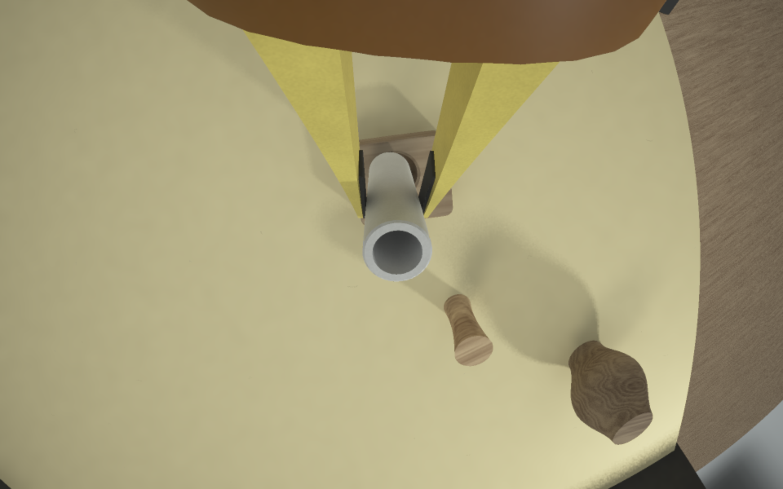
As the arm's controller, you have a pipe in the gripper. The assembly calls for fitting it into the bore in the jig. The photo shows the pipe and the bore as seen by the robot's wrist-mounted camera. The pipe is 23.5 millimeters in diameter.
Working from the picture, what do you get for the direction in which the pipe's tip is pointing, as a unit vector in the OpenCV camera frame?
[0.00, -0.45, 0.89]

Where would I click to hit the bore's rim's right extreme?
(417, 175)

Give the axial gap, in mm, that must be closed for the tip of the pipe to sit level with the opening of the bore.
Hard to tell from nearly end-on: probably 0 to 22 mm. A side view would settle it.

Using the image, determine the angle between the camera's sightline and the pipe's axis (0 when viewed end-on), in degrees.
16°

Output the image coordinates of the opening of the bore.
(395, 174)

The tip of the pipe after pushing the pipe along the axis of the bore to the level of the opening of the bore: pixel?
(389, 170)

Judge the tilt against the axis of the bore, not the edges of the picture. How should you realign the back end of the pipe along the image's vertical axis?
Tilt it up

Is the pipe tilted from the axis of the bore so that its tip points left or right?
right

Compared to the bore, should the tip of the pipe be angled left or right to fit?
Left.

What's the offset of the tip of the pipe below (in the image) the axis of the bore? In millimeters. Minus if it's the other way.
-3

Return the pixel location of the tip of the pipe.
(389, 172)
